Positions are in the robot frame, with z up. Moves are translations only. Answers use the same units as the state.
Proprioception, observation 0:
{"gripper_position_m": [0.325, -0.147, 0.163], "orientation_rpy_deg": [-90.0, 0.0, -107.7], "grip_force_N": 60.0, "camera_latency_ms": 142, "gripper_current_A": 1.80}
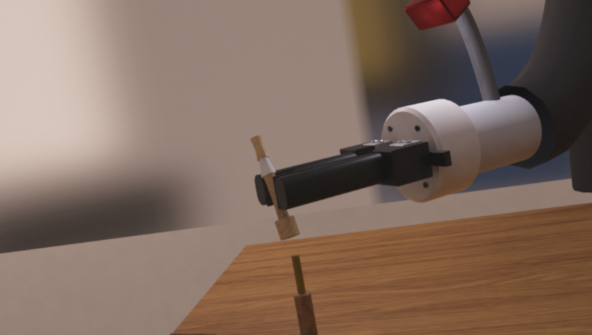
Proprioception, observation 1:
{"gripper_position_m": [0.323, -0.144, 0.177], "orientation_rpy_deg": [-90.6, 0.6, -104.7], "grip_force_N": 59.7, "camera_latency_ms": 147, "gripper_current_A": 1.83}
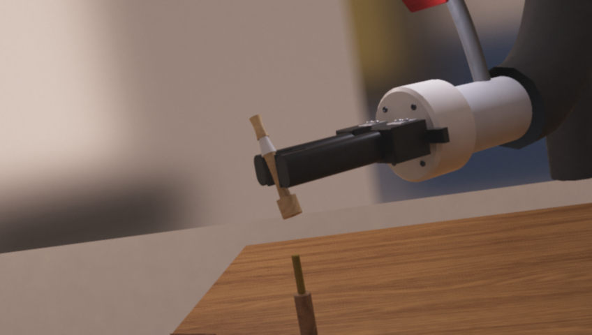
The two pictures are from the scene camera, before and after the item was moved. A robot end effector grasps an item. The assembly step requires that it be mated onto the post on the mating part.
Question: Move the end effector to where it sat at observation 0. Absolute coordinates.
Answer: [0.325, -0.147, 0.163]

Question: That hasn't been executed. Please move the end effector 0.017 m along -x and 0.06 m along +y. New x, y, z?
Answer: [0.306, -0.084, 0.177]
